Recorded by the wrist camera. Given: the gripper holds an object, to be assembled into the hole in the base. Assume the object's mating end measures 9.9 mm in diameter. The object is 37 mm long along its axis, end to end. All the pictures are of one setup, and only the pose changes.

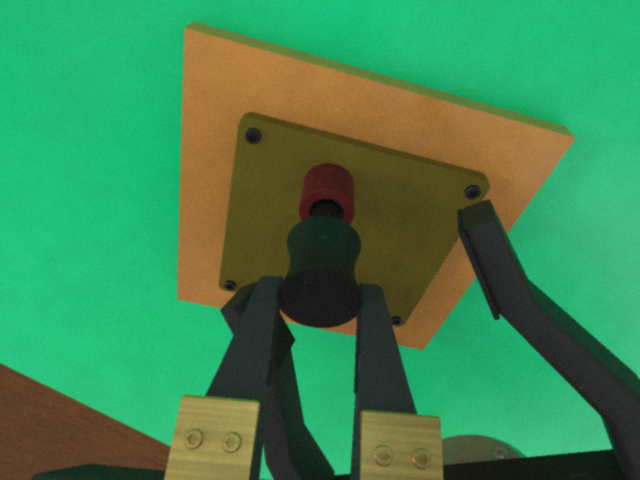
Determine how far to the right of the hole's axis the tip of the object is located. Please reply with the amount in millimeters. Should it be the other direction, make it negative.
0.0
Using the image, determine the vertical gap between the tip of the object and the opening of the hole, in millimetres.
0.9 mm

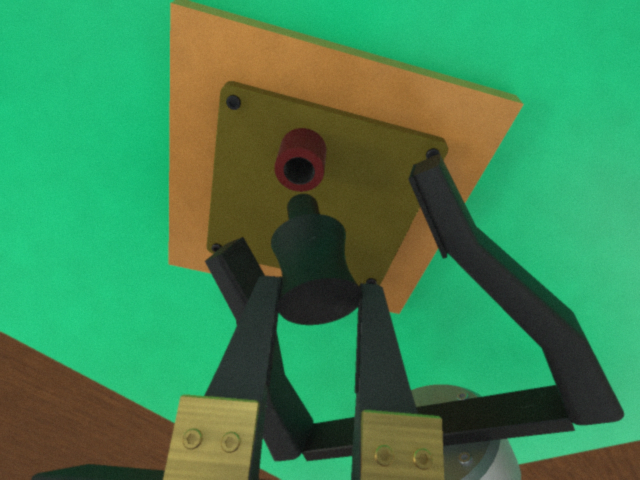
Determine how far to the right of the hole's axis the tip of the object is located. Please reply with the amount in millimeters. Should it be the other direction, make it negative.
2.8
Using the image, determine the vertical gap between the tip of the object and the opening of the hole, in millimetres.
23.8 mm

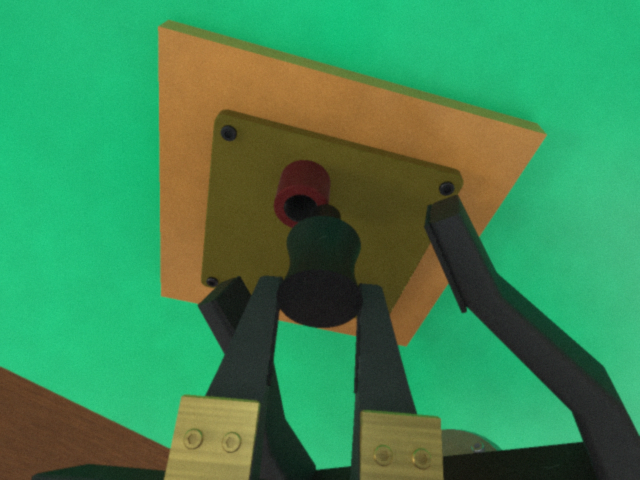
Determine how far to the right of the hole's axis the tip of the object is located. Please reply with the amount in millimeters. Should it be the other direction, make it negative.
8.5
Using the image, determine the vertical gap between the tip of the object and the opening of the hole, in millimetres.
2.8 mm
